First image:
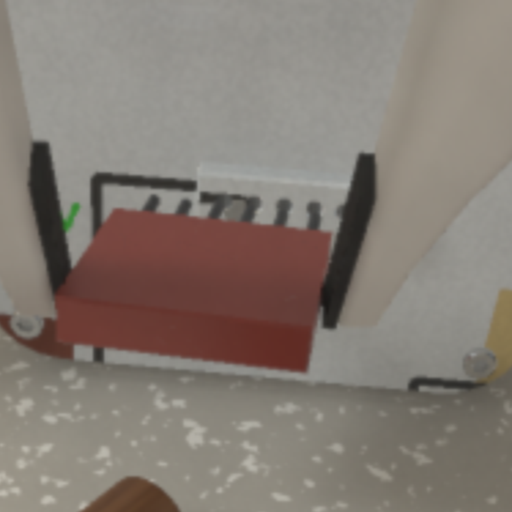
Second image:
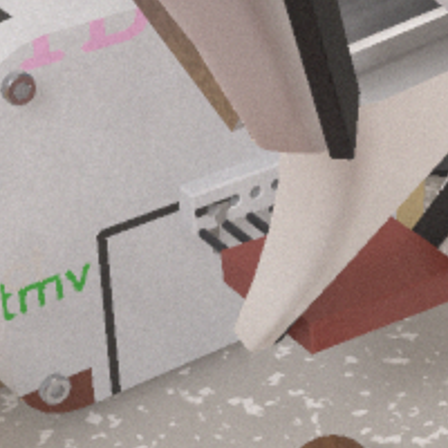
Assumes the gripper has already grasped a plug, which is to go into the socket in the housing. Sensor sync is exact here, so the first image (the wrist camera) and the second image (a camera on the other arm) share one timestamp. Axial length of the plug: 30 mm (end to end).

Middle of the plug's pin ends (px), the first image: (234, 209)
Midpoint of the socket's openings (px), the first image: (299, 208)
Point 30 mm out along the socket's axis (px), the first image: (295, 347)
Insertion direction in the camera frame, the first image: [0.08, -0.63, 0.77]
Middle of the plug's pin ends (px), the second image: (261, 212)
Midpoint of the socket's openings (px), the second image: (266, 189)
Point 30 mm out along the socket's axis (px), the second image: (408, 287)
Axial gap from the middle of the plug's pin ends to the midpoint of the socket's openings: 8.9 mm
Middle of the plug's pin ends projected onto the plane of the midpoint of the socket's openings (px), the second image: (221, 184)
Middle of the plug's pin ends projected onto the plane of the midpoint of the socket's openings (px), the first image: (238, 175)

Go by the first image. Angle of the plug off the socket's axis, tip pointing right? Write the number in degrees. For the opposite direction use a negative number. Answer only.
6

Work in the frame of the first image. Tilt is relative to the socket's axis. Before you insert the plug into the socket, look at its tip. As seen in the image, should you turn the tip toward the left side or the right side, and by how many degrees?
The left side, 6 degrees

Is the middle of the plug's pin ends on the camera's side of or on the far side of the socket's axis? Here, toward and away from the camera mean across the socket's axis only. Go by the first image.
Camera's side

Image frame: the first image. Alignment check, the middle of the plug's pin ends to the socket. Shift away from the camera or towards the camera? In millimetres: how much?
3.4 mm away

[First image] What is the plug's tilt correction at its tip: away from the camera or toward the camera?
The tip needs 4° toward the camera.

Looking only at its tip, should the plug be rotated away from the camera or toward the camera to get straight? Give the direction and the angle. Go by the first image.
Toward the camera, 4°

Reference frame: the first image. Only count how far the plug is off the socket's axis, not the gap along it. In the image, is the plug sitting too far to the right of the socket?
No

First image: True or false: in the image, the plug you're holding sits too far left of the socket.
True

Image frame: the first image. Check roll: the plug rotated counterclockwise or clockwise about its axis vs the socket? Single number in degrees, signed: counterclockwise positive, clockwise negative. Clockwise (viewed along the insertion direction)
1
